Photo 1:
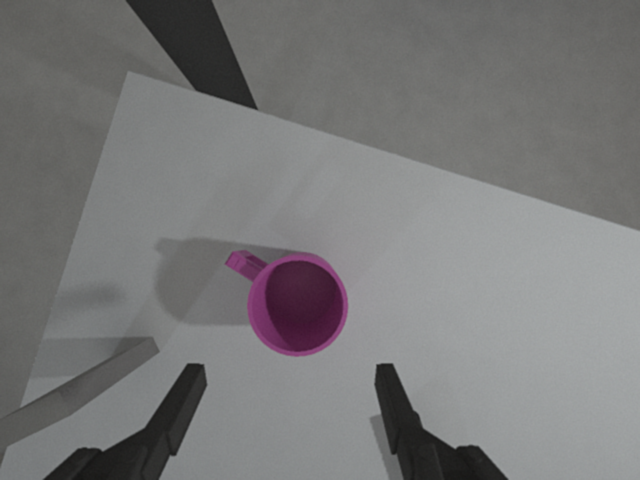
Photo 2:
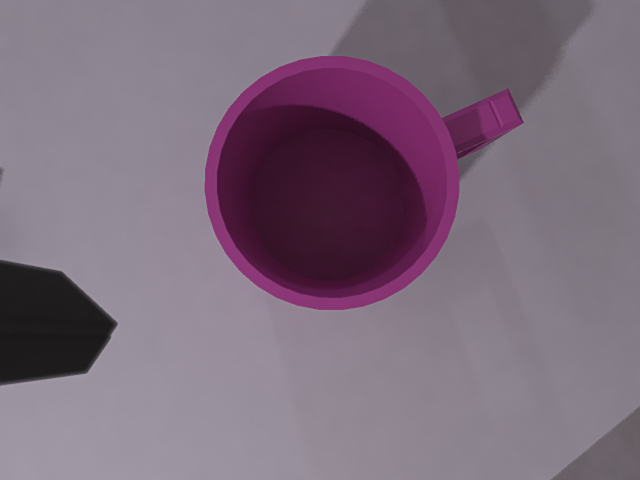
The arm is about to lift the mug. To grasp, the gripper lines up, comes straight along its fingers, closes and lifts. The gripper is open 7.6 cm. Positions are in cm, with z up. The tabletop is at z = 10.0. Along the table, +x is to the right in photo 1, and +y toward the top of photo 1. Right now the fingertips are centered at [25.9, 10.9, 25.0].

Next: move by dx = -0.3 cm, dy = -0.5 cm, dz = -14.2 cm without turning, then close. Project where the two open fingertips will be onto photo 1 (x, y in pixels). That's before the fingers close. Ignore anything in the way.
[260, 309] and [339, 309]

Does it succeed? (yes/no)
yes
